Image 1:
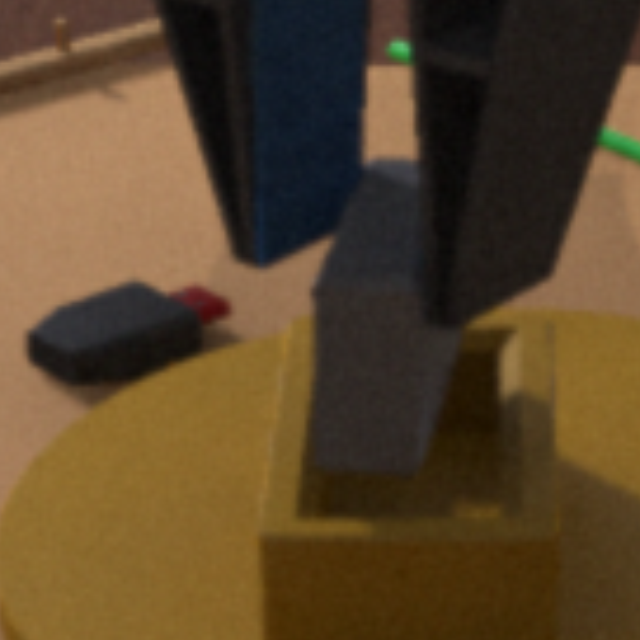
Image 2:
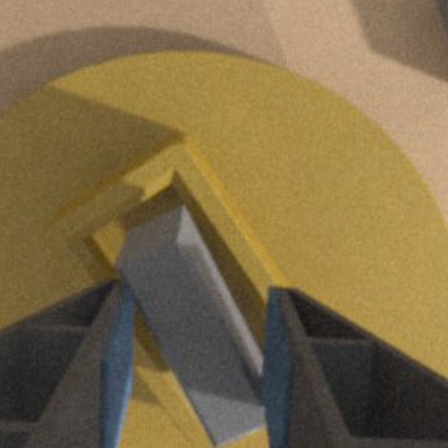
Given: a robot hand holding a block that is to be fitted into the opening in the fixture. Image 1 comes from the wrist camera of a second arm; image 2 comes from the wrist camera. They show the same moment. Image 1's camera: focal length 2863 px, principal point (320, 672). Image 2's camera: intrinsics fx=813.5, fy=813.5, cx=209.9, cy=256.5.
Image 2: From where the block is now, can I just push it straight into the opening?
No. Twist the block 7 degrees counterclockwise, as seen from its back end. Then guide it straight in.

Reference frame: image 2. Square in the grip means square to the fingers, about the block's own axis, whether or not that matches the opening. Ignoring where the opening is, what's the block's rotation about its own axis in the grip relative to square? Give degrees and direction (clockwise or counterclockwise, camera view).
29° counterclockwise

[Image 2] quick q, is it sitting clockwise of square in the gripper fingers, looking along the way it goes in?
no
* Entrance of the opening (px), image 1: (413, 416)
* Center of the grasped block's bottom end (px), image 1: (391, 406)
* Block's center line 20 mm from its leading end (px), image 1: (391, 220)
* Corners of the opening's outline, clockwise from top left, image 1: (336, 335), (501, 334), (501, 508), (316, 508)
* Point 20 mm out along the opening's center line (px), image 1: (410, 232)
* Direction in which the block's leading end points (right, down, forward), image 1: [0.01, 0.85, 0.53]
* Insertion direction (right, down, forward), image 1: [0.03, 0.85, 0.53]
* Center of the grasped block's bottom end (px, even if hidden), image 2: (199, 300)
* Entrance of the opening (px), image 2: (192, 309)
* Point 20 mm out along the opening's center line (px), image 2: (191, 354)
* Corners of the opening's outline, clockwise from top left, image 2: (81, 243), (171, 184), (299, 372), (212, 424)
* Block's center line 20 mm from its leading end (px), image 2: (197, 346)
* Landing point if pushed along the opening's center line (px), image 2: (199, 296)
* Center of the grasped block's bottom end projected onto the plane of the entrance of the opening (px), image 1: (391, 422)

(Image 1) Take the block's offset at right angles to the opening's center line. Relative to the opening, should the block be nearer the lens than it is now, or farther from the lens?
Farther

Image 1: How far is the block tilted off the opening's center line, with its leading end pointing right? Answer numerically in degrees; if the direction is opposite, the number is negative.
-1
